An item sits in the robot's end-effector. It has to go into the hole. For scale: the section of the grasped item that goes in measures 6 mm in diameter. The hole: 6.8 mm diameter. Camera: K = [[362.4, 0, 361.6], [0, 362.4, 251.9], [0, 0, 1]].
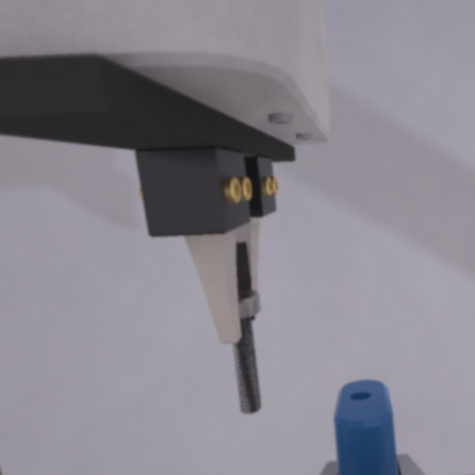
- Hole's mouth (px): [360, 396]
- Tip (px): [251, 408]
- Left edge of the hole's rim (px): [349, 397]
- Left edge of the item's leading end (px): [240, 410]
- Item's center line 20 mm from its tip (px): [243, 345]
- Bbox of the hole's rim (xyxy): [349, 392, 371, 400]
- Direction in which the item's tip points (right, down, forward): [0.04, 0.98, 0.21]
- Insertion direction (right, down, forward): [0.08, 1.00, -0.05]
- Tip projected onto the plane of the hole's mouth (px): [251, 412]
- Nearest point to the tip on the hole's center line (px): [360, 391]
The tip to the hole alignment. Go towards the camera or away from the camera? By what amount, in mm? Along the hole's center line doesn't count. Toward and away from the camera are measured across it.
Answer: 0.8 mm away
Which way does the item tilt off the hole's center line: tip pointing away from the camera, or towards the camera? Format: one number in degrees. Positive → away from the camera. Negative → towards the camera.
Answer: 15
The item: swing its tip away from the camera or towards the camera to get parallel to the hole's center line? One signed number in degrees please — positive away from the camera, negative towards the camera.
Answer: -15
